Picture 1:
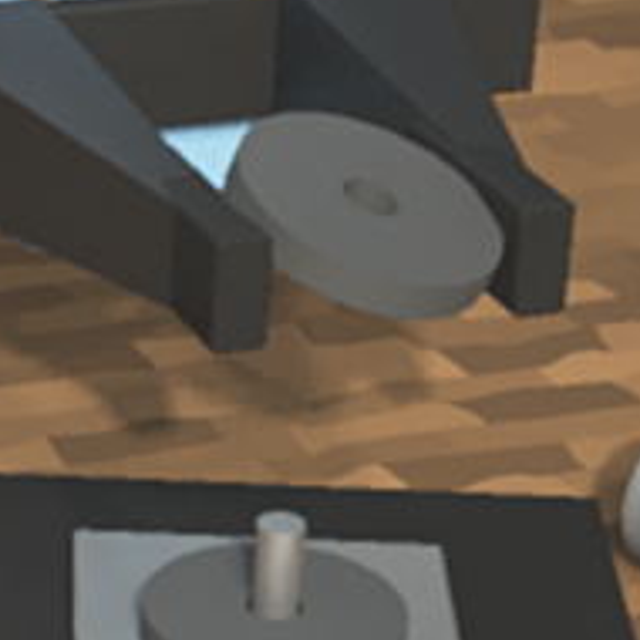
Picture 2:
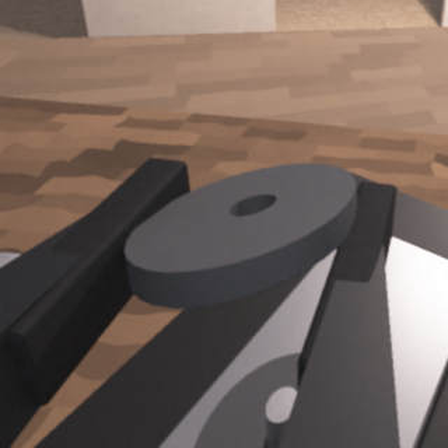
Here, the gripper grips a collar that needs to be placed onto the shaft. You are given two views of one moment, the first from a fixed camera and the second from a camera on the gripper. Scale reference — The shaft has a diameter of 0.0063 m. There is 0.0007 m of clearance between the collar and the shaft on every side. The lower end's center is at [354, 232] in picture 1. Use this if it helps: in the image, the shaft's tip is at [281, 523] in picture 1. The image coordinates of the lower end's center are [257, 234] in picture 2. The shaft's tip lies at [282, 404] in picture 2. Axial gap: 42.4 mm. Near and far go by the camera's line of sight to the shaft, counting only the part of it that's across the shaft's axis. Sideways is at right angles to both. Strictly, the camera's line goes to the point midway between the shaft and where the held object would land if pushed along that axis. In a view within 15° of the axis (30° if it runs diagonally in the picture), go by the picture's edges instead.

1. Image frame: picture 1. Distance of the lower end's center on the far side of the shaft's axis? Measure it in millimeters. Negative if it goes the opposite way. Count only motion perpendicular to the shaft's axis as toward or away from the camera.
-0.4
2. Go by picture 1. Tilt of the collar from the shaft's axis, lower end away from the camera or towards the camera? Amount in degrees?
8° away
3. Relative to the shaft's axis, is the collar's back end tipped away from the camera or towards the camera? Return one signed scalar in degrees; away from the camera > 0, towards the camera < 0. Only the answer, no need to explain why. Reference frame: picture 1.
-8
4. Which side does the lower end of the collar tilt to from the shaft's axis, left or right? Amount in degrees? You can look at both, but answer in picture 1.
18° left
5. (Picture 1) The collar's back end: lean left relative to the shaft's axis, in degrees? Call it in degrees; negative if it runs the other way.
-18
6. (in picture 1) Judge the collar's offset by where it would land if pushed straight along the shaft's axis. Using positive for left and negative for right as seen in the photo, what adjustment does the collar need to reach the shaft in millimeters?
+6.0 mm
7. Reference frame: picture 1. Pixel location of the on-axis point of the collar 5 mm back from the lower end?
[369, 200]
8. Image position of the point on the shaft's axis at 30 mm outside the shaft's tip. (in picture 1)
[299, 316]
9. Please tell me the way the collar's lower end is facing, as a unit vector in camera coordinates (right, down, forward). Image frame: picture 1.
[-0.31, 0.75, 0.58]
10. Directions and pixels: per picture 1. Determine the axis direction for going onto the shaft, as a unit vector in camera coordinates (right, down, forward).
[-0.03, 0.89, 0.46]
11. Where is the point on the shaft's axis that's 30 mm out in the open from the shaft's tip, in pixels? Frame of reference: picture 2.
[280, 301]
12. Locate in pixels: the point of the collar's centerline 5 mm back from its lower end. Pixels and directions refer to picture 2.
[253, 207]
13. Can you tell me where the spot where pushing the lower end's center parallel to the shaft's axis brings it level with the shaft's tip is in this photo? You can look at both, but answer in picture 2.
[263, 385]
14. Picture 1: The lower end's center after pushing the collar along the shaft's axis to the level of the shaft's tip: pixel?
[327, 528]
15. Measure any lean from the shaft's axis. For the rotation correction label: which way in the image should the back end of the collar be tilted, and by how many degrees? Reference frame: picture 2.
Right, 5°
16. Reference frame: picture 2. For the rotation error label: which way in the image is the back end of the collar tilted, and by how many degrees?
Left, 5°
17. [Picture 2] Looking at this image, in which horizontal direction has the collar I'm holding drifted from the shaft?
To the left.
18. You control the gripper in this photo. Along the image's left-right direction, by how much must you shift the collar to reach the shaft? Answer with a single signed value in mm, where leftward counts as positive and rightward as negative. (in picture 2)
-3.5 mm
